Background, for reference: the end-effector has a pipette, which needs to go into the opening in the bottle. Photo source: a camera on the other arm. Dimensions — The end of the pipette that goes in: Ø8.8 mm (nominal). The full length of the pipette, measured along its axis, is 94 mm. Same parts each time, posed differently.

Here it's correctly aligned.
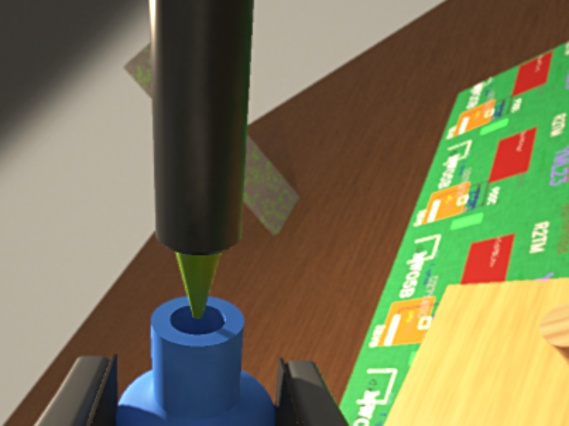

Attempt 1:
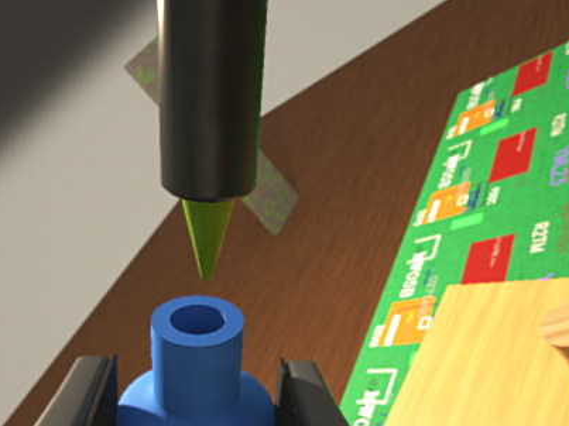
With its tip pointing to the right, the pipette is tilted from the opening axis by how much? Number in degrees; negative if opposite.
0.0
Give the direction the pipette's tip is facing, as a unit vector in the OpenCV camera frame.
[-0.04, 0.90, 0.44]

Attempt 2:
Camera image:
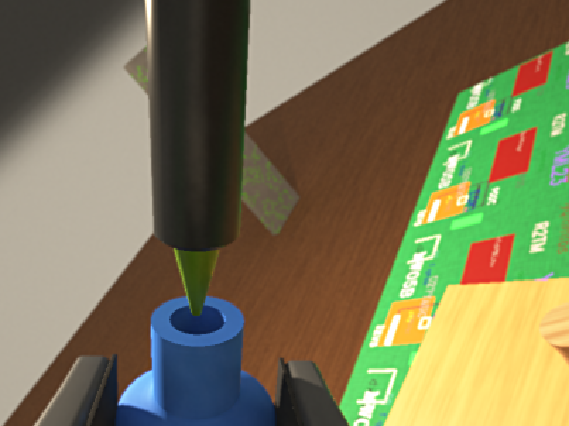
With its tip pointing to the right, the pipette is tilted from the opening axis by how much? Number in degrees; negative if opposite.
+0.3
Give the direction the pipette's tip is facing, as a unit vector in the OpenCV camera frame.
[-0.04, 0.90, 0.44]

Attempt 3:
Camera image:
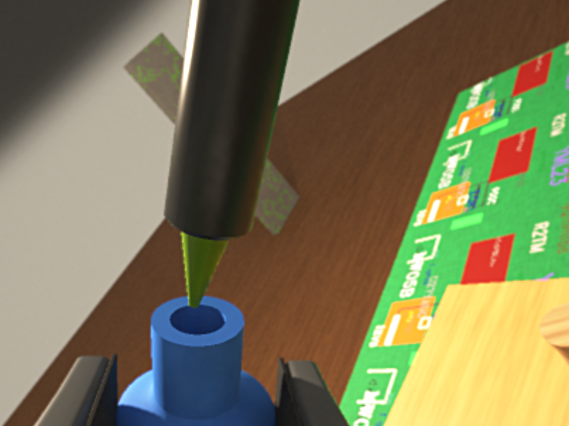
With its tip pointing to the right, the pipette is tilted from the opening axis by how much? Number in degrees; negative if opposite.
-7.9
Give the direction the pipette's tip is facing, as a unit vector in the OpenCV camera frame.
[-0.18, 0.89, 0.42]

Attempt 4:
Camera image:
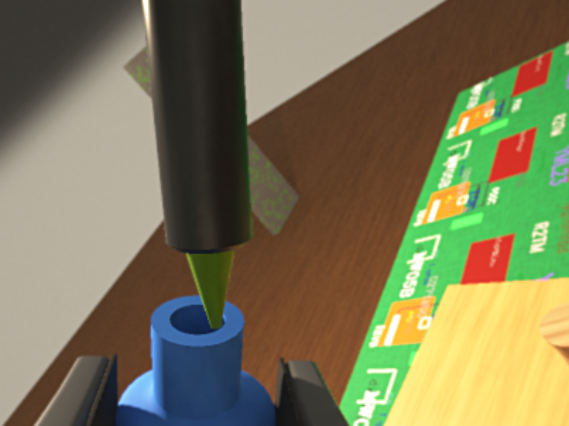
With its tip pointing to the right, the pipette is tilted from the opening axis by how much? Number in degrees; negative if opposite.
+5.4
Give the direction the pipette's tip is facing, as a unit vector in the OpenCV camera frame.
[0.06, 0.95, 0.29]
